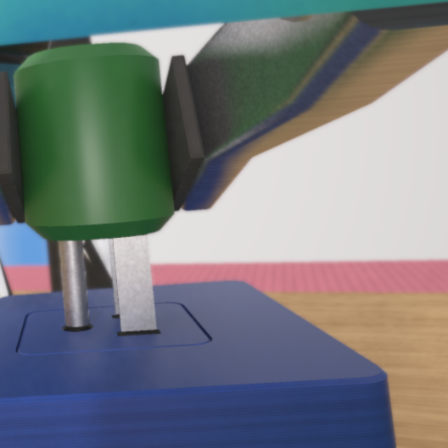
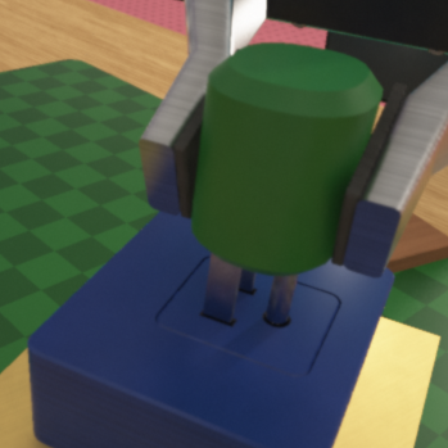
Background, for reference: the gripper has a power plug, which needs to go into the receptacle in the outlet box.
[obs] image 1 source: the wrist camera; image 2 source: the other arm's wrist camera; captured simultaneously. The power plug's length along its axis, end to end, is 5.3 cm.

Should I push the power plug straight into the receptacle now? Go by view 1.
Yes. It's lined up and straight, so slide it straight in.
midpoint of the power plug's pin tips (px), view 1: (108, 324)
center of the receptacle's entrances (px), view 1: (107, 325)
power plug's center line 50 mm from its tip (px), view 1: (85, 69)
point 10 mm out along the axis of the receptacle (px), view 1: (103, 272)
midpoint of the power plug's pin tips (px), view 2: (250, 309)
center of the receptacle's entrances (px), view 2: (251, 309)
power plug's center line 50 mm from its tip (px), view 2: (295, 80)
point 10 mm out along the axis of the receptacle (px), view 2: (258, 271)
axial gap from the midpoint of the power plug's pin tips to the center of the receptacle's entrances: 0.2 mm
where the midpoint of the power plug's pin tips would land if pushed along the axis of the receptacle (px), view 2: (250, 309)
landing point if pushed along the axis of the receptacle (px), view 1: (108, 325)
